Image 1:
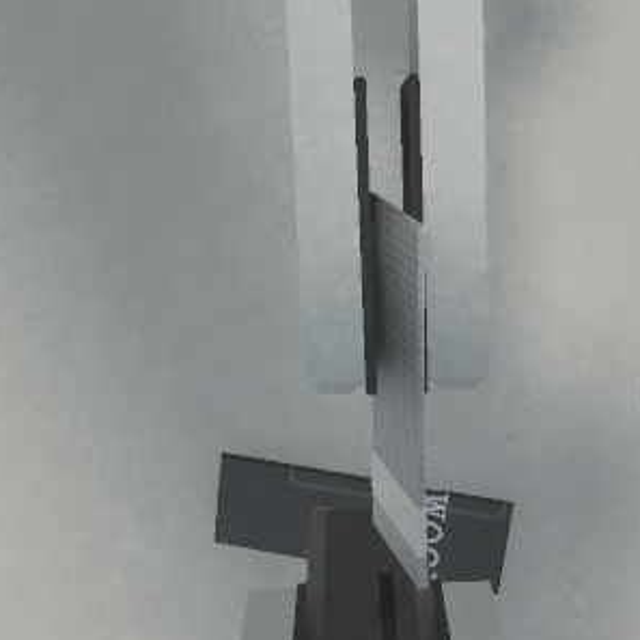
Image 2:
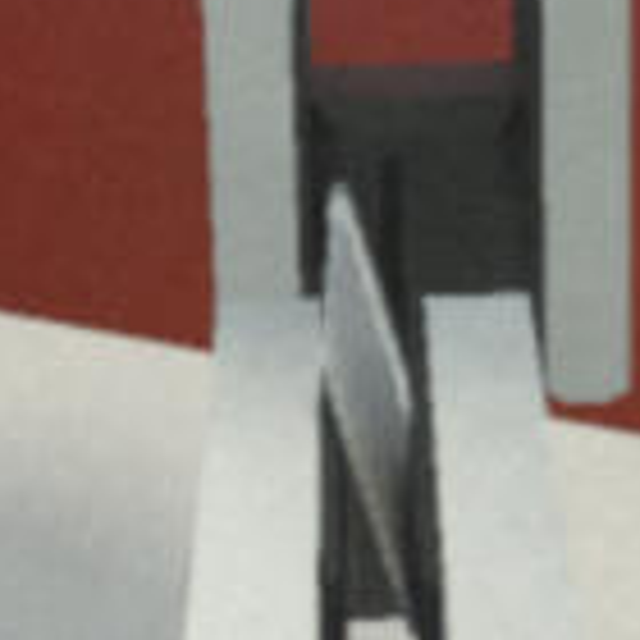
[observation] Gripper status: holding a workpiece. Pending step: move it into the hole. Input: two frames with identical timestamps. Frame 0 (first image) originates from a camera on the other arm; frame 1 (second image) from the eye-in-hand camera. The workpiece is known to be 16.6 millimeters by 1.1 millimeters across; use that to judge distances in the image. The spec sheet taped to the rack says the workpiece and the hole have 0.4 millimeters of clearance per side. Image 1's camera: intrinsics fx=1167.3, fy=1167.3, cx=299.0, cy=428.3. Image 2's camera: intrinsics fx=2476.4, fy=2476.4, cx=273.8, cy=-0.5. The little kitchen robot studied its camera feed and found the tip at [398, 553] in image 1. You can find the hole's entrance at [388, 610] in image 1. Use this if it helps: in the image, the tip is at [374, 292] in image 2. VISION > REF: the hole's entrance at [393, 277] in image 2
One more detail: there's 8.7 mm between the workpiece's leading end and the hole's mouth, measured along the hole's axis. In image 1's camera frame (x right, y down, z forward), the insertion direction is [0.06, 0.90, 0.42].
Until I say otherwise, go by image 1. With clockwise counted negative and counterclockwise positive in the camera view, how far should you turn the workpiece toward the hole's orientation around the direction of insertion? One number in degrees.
-16°

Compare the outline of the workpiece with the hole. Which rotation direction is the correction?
Clockwise

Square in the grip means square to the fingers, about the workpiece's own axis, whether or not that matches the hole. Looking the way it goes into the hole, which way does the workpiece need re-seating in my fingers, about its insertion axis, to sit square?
Clockwise

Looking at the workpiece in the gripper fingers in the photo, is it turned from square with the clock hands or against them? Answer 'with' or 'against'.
against

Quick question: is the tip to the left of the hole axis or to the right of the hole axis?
right

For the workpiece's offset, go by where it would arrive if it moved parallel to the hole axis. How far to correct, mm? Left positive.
1.5 mm

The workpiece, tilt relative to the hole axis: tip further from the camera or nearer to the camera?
nearer

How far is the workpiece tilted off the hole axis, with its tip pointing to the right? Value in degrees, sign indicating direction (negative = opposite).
-1

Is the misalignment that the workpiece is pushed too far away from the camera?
No

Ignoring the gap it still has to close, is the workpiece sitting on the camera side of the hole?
Yes
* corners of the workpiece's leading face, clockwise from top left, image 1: [373, 522], [381, 521], [427, 588], [418, 589]
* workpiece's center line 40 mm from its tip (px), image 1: [394, 213]
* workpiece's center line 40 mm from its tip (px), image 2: [370, 497]
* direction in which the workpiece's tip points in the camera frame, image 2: [0.04, -0.17, 0.98]
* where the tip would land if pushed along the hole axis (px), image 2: [373, 262]
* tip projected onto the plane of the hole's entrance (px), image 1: [400, 615]

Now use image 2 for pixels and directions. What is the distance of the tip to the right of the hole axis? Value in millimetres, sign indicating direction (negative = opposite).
-1.5

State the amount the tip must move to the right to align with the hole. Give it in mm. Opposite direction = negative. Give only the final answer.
1.5
